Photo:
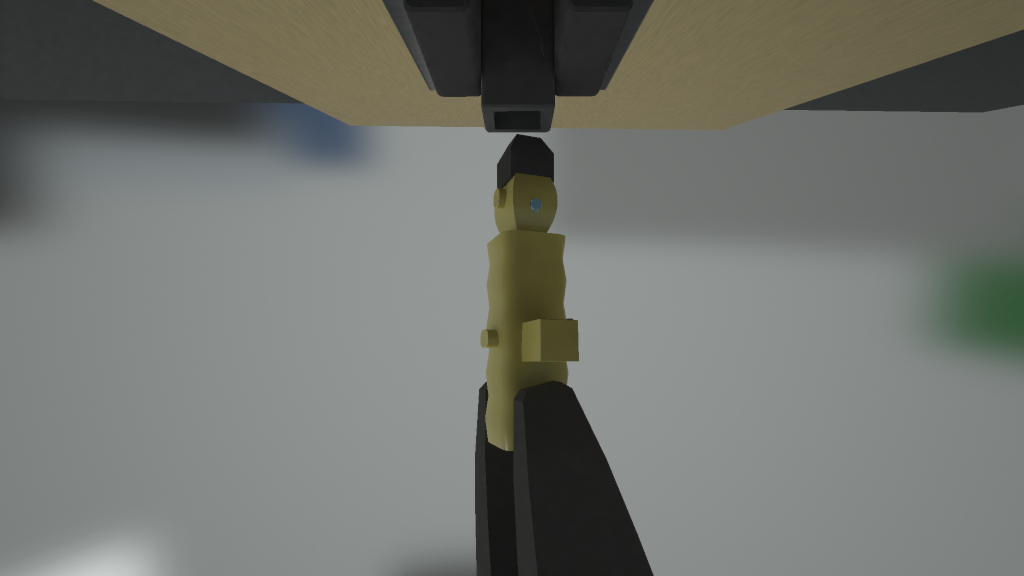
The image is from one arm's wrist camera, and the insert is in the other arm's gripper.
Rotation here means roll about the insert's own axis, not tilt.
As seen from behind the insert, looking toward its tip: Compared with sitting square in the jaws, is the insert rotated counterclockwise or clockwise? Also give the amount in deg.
counterclockwise, 3 degrees
